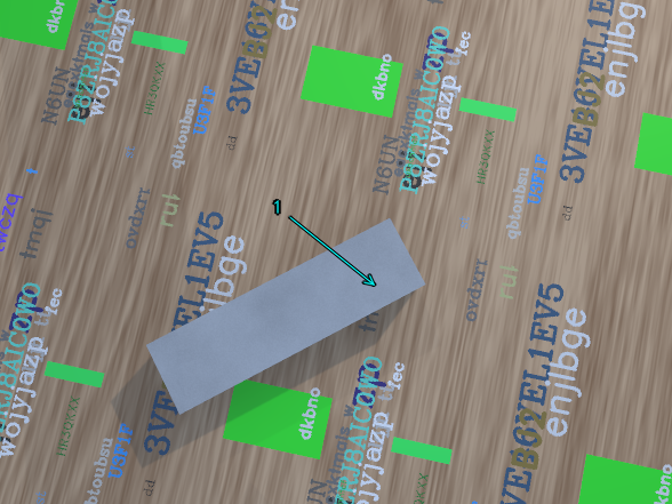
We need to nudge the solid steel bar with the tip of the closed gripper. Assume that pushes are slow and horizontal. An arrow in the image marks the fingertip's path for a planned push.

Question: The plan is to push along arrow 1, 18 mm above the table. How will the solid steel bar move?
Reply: It slides, and turns clockwise by about 25° (seen from above).
